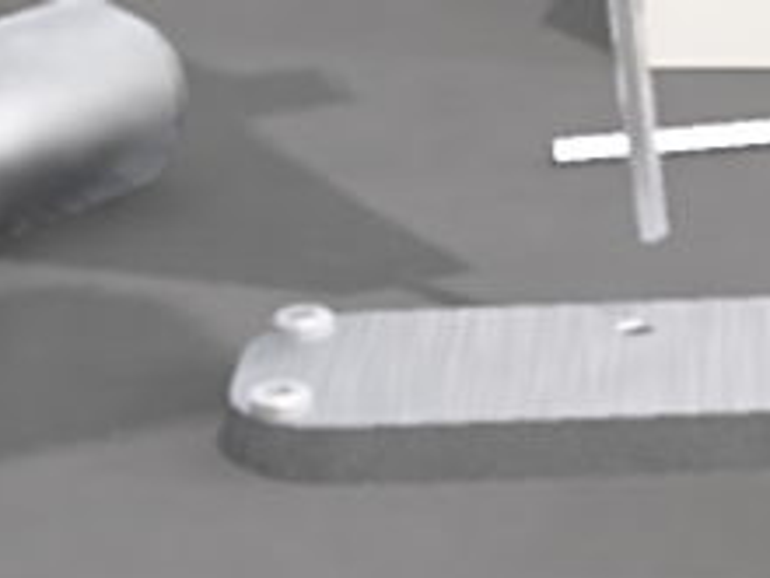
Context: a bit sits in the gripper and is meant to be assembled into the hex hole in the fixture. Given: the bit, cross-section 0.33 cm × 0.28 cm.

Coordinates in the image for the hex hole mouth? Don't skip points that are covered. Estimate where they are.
[638, 328]

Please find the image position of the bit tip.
[651, 236]

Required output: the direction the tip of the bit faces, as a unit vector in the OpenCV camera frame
[0.08, 0.88, 0.47]

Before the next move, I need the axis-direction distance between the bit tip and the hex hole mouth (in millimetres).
9.6

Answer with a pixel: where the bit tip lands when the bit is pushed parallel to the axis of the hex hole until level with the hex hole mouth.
[656, 327]

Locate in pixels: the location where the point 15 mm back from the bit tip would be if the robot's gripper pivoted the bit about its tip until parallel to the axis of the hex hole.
[643, 90]

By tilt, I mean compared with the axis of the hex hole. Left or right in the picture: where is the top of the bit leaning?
Left

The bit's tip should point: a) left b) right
a

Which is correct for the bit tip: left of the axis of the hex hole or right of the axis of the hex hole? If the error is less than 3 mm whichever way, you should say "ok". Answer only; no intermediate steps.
ok

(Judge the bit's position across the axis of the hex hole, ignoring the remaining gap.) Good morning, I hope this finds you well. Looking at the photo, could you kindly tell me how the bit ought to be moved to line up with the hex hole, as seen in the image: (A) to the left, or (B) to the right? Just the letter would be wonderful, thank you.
A

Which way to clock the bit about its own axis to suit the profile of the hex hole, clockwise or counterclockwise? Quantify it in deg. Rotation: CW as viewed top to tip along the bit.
Can't tell exactly from this view: probably between 64.0° clockwise and 13.0° clockwise. I'd look again from closer, or from another side.

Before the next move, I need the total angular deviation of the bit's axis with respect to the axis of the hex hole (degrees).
3.6
